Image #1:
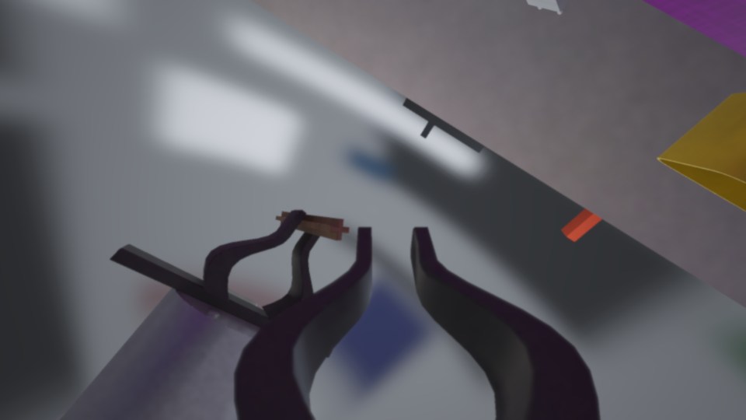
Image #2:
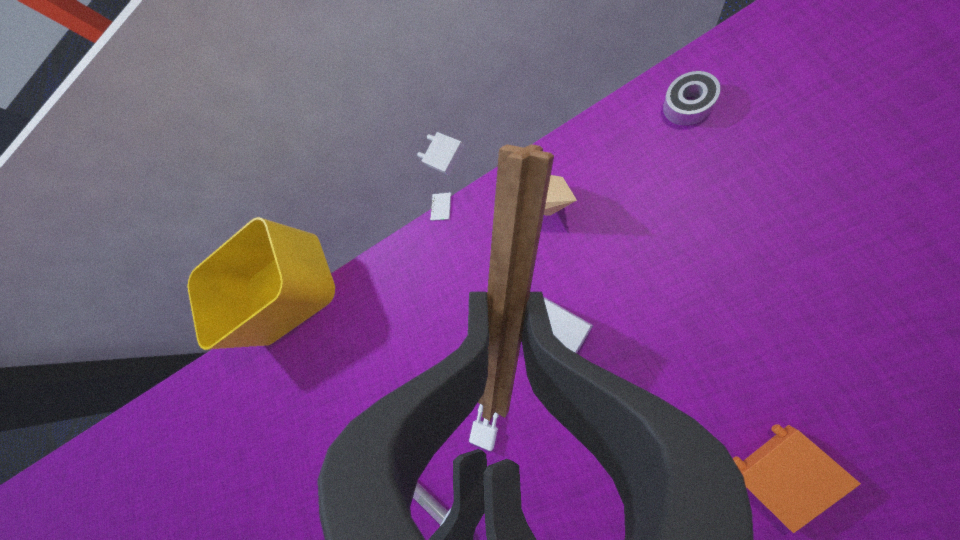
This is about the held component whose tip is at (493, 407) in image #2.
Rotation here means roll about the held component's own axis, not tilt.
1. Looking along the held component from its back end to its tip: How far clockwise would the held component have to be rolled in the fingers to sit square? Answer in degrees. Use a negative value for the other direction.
-31
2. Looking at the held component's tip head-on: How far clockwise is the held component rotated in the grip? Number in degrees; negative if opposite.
-31
